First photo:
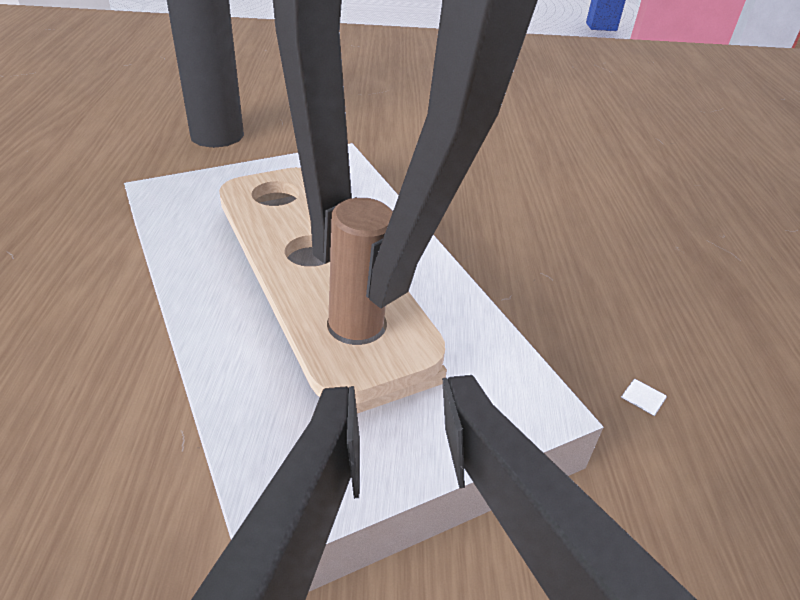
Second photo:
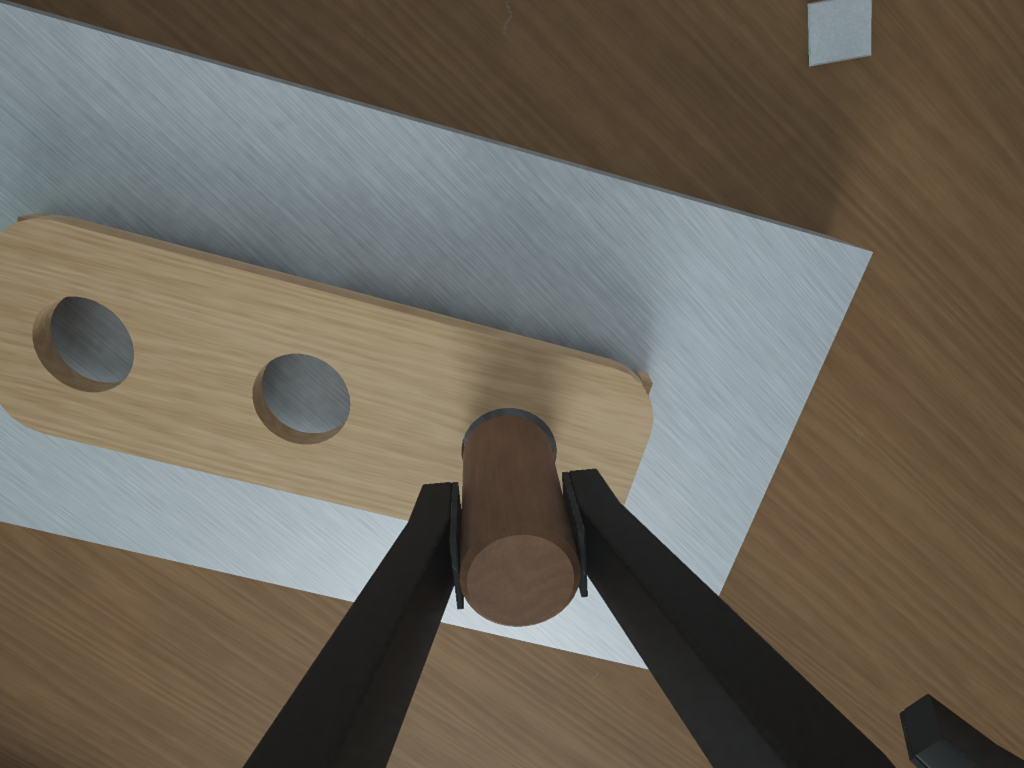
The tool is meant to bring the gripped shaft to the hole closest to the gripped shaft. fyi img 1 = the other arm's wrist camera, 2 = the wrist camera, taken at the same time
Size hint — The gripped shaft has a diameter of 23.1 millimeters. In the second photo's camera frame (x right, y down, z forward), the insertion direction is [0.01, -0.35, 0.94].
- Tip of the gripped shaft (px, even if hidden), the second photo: (507, 454)

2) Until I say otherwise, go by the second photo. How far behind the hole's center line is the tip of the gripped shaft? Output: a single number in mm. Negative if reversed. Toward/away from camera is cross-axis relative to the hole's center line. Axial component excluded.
0.2
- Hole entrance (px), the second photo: (509, 452)
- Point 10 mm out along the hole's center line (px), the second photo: (508, 469)
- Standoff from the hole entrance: 0.8 mm
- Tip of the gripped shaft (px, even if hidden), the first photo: (356, 321)
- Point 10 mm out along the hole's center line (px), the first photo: (357, 305)
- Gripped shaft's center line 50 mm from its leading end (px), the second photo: (519, 565)
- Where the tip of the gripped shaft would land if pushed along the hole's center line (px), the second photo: (507, 452)
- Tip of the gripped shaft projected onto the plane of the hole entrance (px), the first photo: (356, 323)
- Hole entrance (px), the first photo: (357, 323)
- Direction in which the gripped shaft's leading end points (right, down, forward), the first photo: [-0.10, 0.72, 0.68]
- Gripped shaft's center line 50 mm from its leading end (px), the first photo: (363, 225)

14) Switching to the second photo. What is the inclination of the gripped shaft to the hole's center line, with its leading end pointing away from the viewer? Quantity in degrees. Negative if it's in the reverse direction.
1
